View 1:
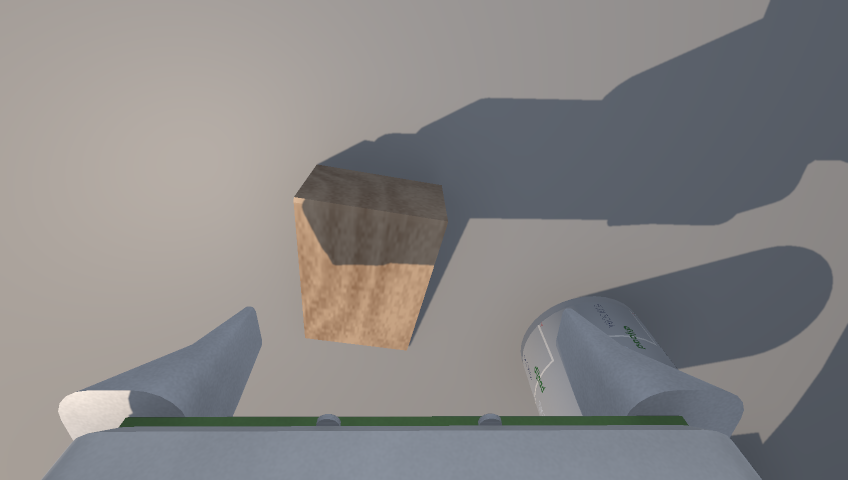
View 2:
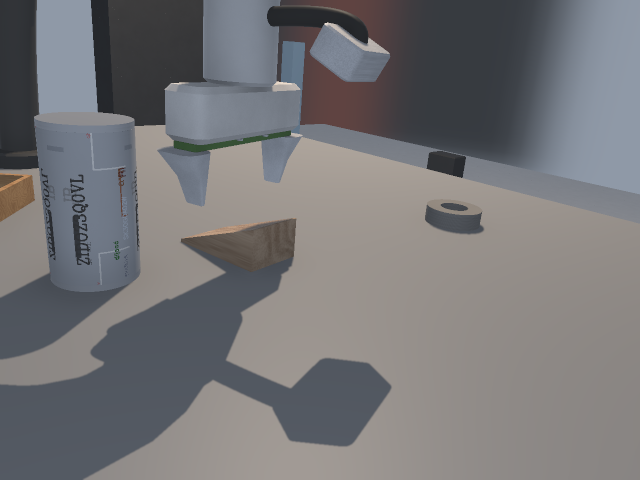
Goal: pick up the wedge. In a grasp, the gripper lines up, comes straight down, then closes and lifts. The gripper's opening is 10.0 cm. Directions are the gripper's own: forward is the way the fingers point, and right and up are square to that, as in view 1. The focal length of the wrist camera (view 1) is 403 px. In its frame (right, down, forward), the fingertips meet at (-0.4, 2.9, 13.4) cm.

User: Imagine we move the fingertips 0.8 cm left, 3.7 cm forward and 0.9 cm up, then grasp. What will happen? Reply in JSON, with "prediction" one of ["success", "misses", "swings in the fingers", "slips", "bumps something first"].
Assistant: {"prediction": "success"}

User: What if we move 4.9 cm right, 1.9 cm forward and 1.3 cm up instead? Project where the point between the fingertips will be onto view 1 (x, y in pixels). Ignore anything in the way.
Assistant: (545, 265)

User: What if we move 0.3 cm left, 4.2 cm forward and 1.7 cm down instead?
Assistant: (403, 294)

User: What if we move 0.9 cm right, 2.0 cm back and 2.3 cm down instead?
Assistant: (436, 424)

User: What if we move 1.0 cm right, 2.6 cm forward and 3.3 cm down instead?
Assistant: (434, 346)

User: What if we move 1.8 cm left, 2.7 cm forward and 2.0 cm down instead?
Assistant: (367, 321)

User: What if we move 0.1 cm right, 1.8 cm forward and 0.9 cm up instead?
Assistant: (415, 274)

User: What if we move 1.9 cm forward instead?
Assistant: (411, 293)

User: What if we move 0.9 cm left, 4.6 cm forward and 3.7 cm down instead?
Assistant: (391, 324)
